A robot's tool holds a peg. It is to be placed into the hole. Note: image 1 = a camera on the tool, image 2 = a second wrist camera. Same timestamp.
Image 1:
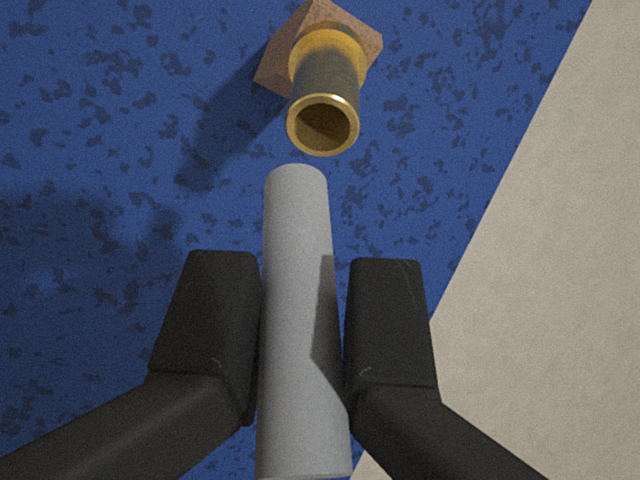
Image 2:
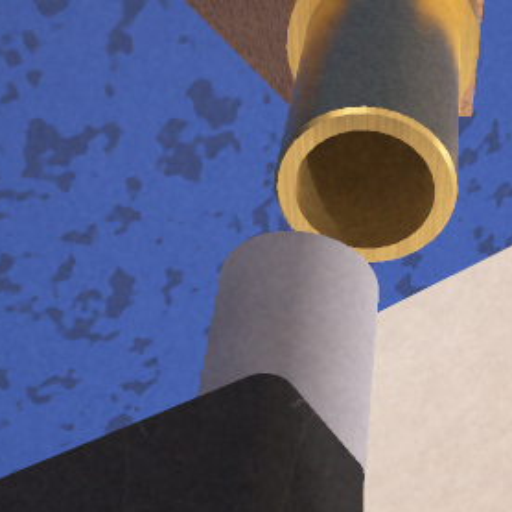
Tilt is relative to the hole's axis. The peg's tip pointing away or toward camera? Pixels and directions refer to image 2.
toward
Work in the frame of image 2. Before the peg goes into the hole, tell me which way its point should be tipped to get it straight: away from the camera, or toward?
Away
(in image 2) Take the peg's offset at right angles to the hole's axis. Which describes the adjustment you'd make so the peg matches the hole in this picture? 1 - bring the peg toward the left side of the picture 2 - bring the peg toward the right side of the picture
2
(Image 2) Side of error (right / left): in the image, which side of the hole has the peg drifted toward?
Left
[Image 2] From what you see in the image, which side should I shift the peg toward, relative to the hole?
The right
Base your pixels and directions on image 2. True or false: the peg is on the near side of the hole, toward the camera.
True
